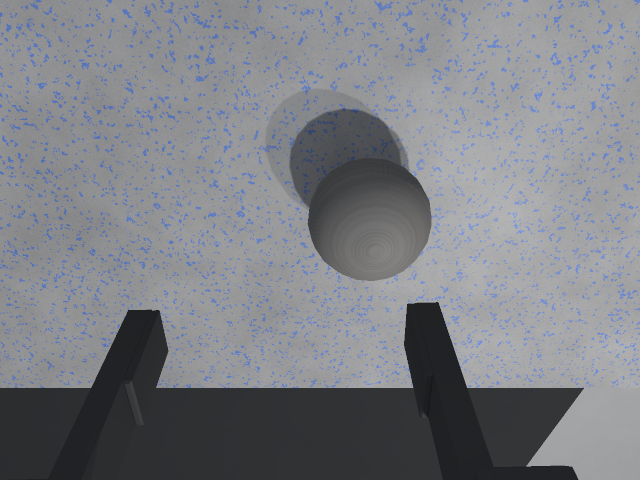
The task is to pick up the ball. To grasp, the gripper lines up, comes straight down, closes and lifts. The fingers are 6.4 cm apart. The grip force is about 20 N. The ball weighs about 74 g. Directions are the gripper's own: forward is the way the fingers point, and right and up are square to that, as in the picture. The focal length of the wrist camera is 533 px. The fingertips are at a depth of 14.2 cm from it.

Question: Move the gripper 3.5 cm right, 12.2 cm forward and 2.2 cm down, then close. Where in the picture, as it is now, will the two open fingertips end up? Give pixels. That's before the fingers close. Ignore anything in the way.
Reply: [303, 198] and [435, 195]

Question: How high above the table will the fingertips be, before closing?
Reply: 3.6 cm

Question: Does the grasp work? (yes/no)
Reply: yes

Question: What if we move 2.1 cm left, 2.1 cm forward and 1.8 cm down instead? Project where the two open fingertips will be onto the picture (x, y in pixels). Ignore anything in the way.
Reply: [122, 333] and [324, 328]

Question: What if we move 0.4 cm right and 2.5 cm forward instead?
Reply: [196, 276] and [404, 270]

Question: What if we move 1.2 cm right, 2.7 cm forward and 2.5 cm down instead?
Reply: [233, 333] and [425, 328]

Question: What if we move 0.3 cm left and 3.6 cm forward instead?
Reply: [182, 258] and [380, 252]
